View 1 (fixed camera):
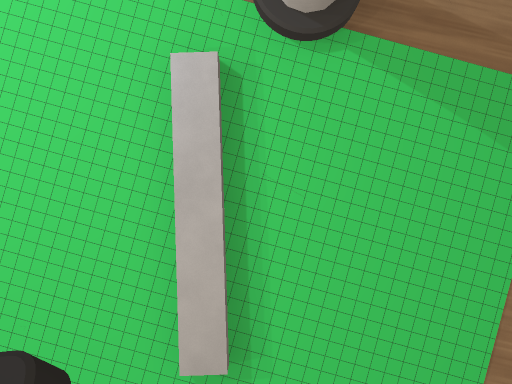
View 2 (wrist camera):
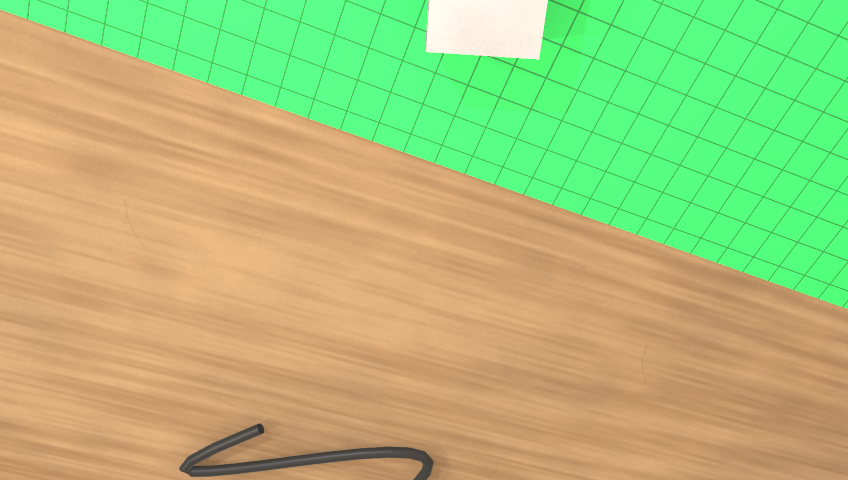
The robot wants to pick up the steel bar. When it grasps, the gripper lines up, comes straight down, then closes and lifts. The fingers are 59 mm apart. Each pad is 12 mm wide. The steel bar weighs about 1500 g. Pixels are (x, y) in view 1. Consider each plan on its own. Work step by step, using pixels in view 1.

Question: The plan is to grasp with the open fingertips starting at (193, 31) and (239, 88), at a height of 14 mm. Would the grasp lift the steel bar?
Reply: Way in: clear.
The fingers overlap it by 8 mm from their tips.
They meet a corner or a slope.
That's too steep for friction to hold.
Answer: No

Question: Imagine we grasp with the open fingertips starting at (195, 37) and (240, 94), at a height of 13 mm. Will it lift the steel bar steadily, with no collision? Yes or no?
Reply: Way in: clear.
The fingers overlap it by 8 mm from their tips.
They meet a corner or a slope.
That's too steep for friction to hold.
Answer: No
